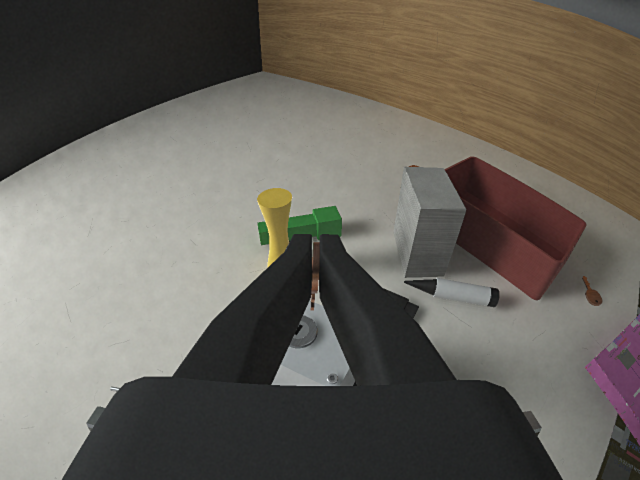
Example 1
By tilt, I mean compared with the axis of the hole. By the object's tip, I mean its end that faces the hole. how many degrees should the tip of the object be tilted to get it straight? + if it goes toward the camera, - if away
+2°

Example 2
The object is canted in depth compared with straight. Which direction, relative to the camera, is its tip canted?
Away from the camera

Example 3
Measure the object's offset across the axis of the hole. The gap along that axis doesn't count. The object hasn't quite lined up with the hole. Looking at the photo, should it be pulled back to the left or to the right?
It should be pulled back to the left.

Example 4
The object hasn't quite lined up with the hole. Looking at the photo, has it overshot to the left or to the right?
It has overshot to the right.

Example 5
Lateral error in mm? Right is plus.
8.7 mm

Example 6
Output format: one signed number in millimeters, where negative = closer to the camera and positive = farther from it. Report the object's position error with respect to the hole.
-3.9

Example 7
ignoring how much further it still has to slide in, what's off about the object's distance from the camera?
it's too close

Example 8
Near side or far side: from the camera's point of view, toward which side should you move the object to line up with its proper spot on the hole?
Far side

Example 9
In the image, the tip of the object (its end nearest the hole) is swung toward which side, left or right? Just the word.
left

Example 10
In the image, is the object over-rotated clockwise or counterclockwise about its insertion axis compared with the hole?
counterclockwise

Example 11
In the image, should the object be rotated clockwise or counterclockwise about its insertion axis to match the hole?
clockwise
